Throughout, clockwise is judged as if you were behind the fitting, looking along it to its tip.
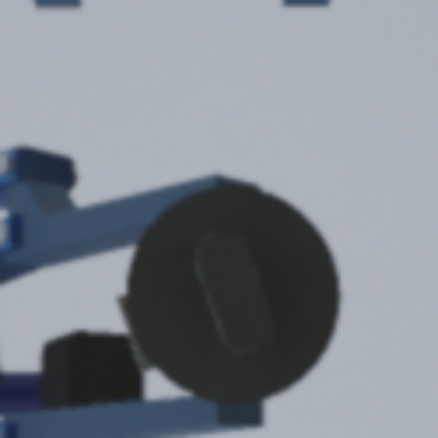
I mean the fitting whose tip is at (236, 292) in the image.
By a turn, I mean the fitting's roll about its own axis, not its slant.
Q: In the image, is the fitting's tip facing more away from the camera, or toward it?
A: Toward

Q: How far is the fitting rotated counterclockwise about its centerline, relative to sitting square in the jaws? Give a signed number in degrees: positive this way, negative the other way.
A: -20
